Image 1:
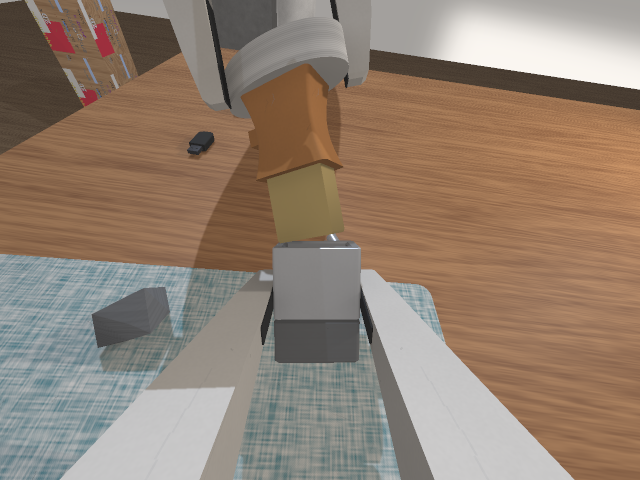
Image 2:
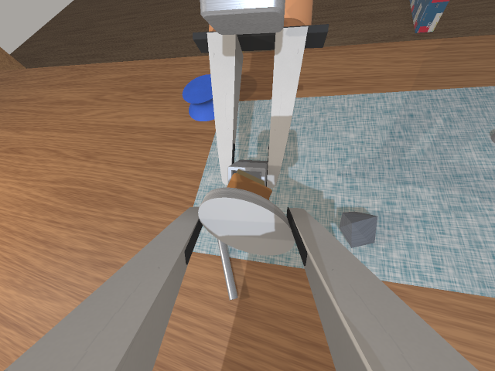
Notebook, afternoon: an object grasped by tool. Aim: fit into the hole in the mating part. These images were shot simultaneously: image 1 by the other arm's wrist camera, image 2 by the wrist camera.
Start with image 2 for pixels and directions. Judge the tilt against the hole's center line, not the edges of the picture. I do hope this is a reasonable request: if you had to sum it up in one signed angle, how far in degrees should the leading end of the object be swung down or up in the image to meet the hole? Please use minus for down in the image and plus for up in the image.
-6°
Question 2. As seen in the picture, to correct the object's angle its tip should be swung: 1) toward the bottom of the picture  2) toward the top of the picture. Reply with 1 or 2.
1
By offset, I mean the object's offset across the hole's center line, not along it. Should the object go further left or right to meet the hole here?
left
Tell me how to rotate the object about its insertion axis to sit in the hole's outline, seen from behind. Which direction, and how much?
Counterclockwise, 25 degrees
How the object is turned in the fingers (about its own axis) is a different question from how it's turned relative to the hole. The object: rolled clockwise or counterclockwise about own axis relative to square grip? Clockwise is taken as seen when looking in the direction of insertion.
clockwise
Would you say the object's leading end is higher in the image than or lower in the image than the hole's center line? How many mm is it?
lower, 0.5 mm
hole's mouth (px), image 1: (316, 243)
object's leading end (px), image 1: (312, 237)
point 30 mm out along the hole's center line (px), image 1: (316, 161)
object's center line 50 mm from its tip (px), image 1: (287, 104)
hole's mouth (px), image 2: (246, 179)
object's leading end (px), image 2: (247, 181)
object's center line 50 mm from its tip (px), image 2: (247, 211)
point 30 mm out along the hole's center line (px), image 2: (237, 190)
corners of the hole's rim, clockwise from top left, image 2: (232, 171), (260, 172), (260, 188), (232, 186)
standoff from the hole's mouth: 2.3 mm
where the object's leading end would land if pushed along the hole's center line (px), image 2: (248, 180)
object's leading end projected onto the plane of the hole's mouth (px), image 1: (312, 243)
